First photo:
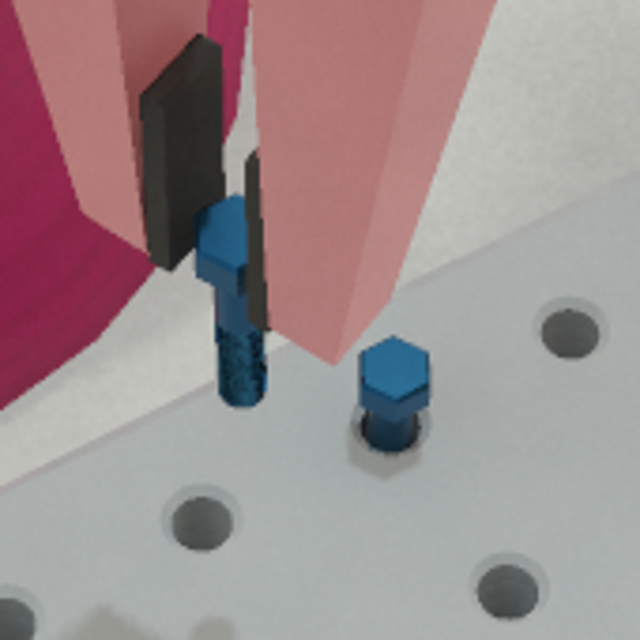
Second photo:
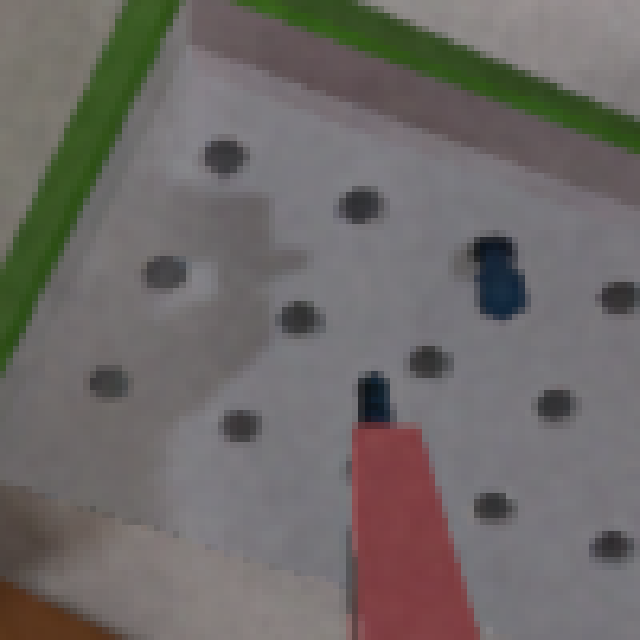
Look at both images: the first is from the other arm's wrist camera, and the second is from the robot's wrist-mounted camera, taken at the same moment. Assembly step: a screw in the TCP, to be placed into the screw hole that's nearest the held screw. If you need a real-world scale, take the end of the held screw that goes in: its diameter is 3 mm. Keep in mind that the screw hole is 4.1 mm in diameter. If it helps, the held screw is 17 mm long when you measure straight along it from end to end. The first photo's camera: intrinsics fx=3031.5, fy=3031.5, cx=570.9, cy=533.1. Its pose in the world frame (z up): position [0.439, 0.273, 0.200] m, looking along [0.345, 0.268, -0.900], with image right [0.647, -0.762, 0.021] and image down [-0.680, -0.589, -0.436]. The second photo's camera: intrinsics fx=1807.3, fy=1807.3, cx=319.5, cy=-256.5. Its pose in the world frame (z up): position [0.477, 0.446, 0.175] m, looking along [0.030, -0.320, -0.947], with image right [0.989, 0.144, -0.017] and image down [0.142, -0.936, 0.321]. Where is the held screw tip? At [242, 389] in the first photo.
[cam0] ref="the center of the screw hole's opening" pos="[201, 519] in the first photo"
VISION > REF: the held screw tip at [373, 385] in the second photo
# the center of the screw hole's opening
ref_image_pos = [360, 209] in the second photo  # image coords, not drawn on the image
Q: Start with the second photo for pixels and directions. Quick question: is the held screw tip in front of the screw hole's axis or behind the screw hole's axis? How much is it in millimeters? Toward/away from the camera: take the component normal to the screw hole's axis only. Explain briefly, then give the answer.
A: The second photo: leading end at [373, 385], screw hole at [360, 209]
The first photo: leading end at [242, 389], screw hole at [201, 519]
Let g be the gap along the axis, d the offset away from the second photo's camera, and s the offset to the right in the second photo
s ≈ -1.0 mm
In the second photo it looks 15.1 mm out along the axis: 0.58 g + 0.81 d = 15.1
In the first photo it looks 7.7 mm out along the axis: 0.48 g - 0.44 d + 0.76 s = 7.7
Solving: g = 21.0 mm, d = 3.6 mm
=> behind, 3.6 mm
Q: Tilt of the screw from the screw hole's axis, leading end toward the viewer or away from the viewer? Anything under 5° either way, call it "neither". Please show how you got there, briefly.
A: Leading end at [373, 385]
10 mm back along its center line: [380, 467]
If it were straight, that would be at [383, 466]
The difference has a component of 0.3 px toward the viewer
At about 9.45 px/mm, that's 0.3 / 9.45 = 0.0 mm
Its back end leans asin(0.0 / 10) = 0° that way
=> neither
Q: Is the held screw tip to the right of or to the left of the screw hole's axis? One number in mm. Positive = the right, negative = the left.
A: -1.0
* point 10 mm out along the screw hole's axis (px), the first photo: [199, 443]
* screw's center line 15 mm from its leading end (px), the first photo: [237, 253]
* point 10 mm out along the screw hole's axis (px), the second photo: [369, 272]
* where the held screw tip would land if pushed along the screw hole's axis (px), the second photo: [354, 241]
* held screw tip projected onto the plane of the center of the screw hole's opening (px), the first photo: [243, 553]
